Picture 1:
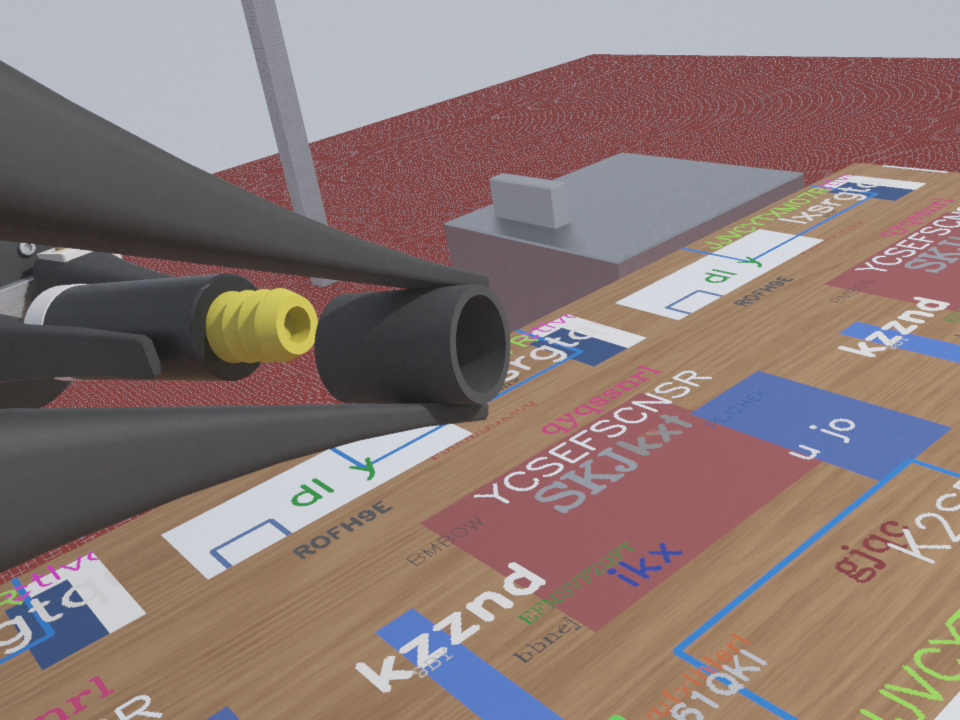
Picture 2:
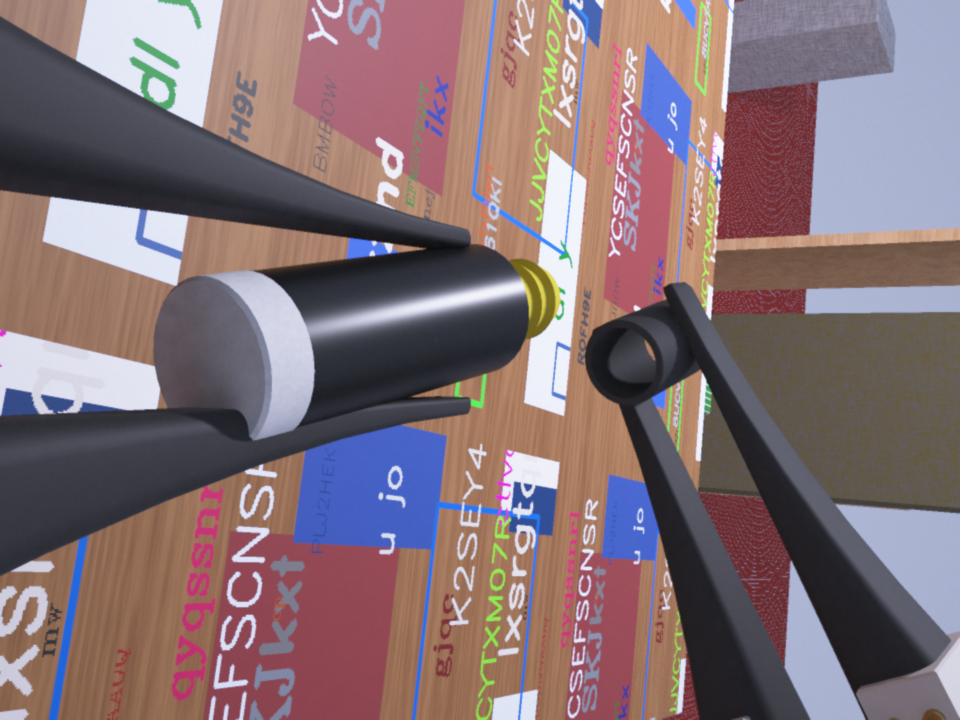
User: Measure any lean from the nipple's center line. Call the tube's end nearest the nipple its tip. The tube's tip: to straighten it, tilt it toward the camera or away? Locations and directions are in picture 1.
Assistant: Away, by 3°.

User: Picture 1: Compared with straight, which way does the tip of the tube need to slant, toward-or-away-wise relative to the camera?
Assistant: Away from the camera

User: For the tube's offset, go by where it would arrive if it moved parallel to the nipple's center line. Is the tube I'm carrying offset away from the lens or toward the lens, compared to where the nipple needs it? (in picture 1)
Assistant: It's offset toward the lens.

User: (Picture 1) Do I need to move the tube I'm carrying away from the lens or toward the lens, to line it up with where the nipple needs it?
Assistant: I need to move it away from the lens.

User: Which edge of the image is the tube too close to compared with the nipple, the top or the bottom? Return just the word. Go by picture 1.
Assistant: bottom

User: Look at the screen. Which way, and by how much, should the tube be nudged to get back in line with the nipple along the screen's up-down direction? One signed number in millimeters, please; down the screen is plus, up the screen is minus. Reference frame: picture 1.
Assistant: -4.8 mm

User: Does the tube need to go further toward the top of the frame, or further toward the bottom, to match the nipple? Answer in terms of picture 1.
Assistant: Further toward the top
